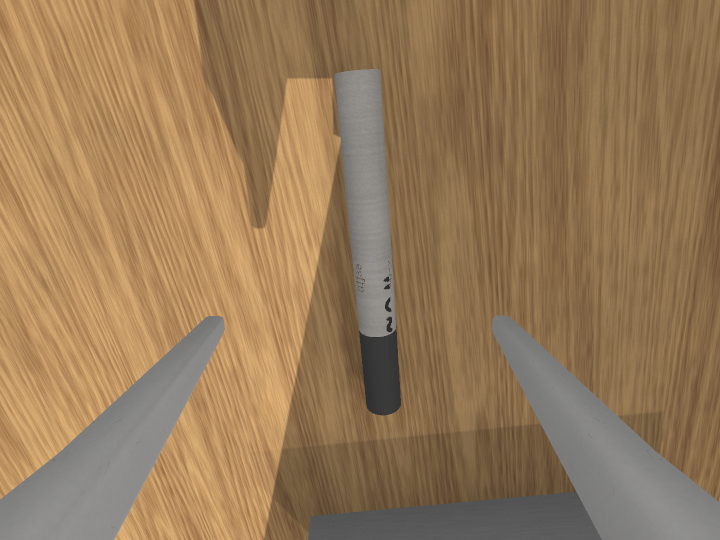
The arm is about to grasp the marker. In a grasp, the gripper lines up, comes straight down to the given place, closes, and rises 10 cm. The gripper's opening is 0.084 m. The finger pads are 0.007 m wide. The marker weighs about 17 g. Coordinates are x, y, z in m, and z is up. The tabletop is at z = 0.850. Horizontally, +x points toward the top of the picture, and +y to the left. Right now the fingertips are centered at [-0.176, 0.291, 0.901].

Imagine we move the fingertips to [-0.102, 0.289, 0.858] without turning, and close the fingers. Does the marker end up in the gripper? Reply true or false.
true

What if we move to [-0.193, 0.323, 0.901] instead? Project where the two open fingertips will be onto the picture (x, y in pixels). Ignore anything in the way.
[130, 370] and [386, 370]

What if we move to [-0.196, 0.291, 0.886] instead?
[242, 353] and [473, 352]
